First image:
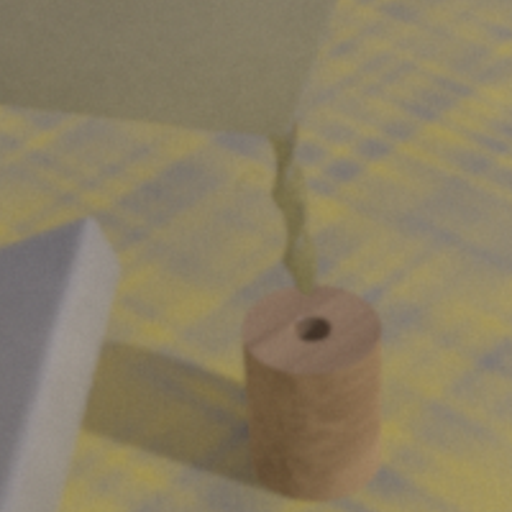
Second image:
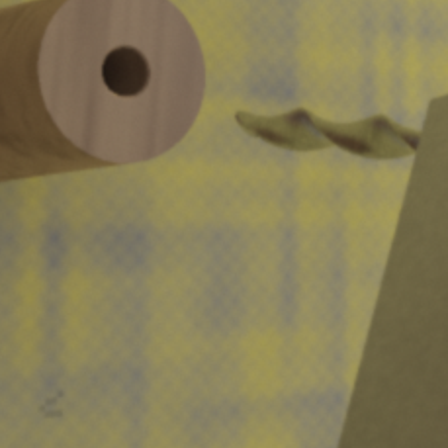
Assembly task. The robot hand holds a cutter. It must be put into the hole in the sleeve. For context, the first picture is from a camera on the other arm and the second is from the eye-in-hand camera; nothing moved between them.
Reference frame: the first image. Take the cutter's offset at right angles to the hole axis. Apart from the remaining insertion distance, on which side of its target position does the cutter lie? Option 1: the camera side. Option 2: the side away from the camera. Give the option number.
1

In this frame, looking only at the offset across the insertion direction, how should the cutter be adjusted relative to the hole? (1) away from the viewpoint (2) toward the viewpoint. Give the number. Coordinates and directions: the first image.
1

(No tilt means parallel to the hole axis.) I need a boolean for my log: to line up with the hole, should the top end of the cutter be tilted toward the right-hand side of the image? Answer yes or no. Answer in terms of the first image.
yes

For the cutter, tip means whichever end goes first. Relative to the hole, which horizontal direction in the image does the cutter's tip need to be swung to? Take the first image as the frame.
Left

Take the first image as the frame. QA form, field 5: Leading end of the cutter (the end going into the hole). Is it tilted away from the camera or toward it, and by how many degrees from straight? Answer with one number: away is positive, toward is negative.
8°

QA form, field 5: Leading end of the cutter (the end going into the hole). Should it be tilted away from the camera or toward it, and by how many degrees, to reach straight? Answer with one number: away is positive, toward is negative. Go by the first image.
-8°

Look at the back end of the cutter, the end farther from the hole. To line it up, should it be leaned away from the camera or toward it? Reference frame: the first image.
Away

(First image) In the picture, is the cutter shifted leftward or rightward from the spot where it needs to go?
It's shifted leftward.

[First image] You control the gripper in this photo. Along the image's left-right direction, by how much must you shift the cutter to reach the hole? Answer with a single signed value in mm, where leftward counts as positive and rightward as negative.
-1 mm
